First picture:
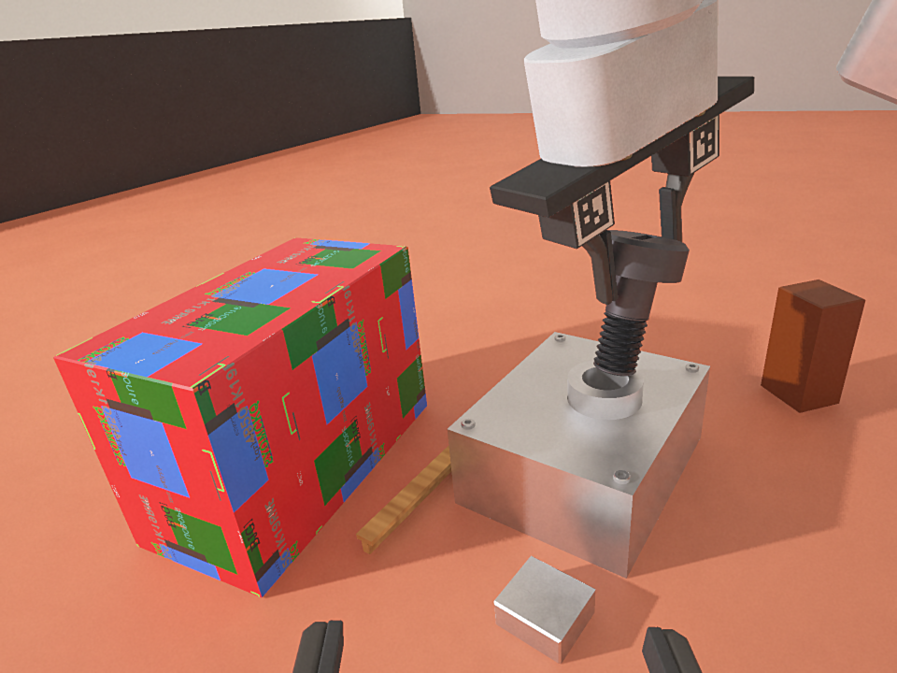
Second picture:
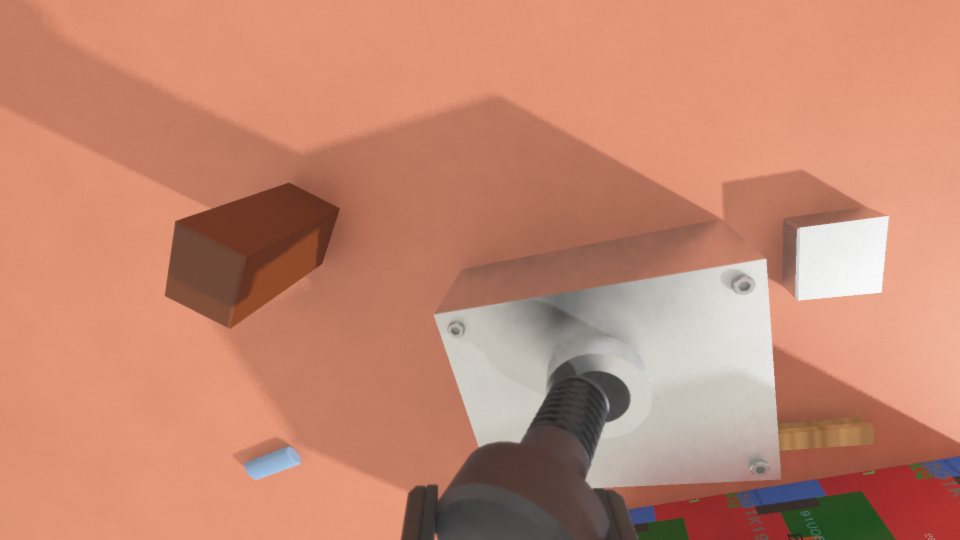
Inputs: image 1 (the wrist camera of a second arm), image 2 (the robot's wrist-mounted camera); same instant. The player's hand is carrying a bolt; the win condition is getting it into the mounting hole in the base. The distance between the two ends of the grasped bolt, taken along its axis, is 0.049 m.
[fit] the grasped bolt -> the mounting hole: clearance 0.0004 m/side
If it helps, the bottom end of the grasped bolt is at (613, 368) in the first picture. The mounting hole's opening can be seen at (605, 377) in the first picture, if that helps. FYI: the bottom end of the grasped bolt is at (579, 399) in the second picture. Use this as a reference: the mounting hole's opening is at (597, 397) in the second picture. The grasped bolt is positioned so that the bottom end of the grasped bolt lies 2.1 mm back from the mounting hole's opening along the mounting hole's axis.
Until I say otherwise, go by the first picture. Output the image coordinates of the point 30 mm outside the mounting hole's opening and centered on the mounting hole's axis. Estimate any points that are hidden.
(608, 303)
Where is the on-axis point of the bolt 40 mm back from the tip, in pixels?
(638, 262)
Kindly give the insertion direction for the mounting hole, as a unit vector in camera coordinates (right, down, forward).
[0.08, 0.89, 0.46]
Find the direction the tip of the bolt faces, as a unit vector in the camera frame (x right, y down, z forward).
[-0.13, 0.94, 0.31]
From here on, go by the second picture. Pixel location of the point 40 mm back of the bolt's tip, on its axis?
(523, 522)
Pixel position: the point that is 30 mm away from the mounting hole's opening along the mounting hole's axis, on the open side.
(604, 491)
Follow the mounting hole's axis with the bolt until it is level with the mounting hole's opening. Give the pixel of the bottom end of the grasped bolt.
(579, 394)
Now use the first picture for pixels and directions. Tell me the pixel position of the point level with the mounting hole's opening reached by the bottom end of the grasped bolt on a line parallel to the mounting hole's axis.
(613, 373)
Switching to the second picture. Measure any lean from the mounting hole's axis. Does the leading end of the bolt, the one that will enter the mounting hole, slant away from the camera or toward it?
away
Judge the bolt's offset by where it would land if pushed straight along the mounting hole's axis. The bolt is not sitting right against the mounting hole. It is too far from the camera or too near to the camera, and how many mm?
Too near to the camera, by 0.9 mm.
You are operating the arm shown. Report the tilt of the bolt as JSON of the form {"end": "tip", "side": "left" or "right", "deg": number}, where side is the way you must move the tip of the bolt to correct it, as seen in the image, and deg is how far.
{"end": "tip", "side": "left", "deg": 15}
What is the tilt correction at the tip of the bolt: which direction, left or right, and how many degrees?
Left, 15°
